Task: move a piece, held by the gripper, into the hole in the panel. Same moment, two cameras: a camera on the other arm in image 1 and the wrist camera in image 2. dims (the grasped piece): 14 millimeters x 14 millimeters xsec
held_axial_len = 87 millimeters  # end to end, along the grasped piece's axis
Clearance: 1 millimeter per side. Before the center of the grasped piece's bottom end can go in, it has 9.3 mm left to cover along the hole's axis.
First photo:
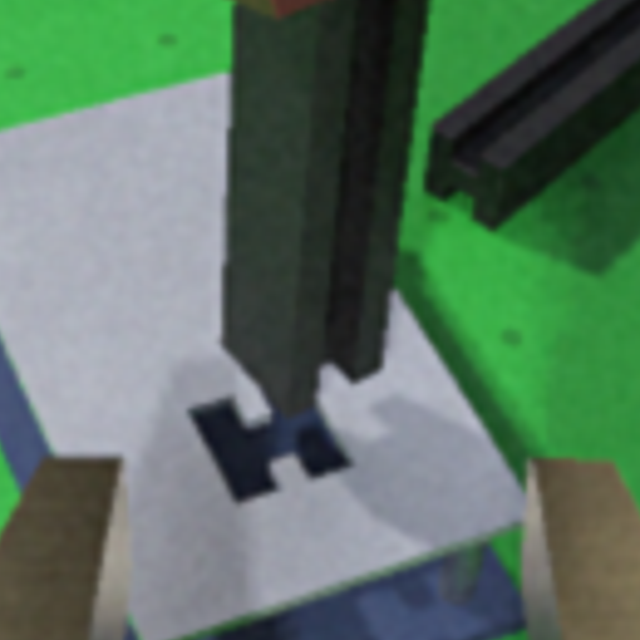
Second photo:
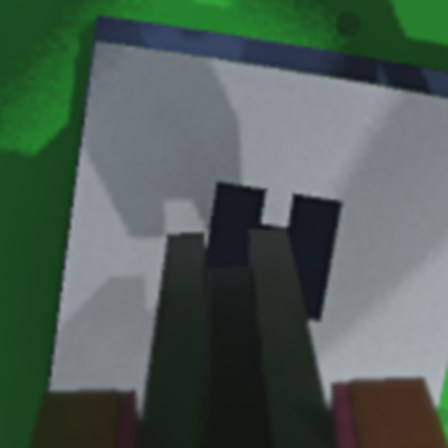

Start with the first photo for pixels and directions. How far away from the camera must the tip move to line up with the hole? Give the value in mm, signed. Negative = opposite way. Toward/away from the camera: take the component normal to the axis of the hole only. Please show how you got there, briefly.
The first photo: tip at (300, 360), hole at (270, 437)
The second photo: tip at (229, 287), hole at (269, 252)
Let g be the gap along the axis, d the offset away from the first photo's camera, and s the offset to the right in the first photo
s ≈ 3.0 mm
In the first photo it looks 9.5 mm out along the axis: 0.63 g + 0.78 d - 0.01 s = 9.5
In the second photo it looks -5.5 mm across the axis (right is positive): -0.72 d - 0.69 s = -5.5
Solving: g = 9.2 mm, d = 4.8 mm
=> -4.8

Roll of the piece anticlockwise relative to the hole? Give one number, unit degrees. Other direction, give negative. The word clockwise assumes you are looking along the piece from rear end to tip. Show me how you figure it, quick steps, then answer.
Across its tip, its midline runs from (252, 384) to (347, 336)
Matched to the hole, that would run from (247, 376) to (353, 344)
So it's rolled about 11° anticlockwise
=> +11

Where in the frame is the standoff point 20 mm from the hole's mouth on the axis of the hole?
(277, 327)

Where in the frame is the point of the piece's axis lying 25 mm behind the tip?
(313, 210)

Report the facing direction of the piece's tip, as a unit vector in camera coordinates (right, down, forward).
[-0.08, 0.59, 0.81]

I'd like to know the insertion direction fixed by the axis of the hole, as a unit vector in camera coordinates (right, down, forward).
[-0.08, 0.59, 0.81]

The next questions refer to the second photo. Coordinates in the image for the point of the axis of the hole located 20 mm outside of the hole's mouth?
(277, 294)

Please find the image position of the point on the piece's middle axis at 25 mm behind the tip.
(231, 350)

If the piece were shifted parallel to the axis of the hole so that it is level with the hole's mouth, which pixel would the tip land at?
(228, 268)

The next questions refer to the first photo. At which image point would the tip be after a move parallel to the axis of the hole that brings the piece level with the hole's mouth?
(296, 409)
